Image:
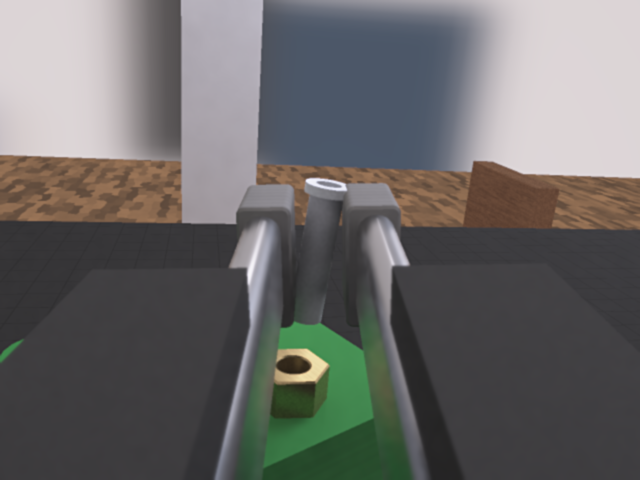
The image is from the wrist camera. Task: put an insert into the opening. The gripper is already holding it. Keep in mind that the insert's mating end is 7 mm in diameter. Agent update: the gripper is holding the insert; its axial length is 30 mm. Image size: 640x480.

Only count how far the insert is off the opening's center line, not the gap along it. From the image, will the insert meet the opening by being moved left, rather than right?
Yes

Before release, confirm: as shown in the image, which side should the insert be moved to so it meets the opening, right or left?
Left

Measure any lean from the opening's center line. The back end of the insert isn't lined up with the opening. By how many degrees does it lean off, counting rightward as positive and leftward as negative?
+6°

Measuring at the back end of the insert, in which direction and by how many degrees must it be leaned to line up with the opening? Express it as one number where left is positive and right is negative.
+6°
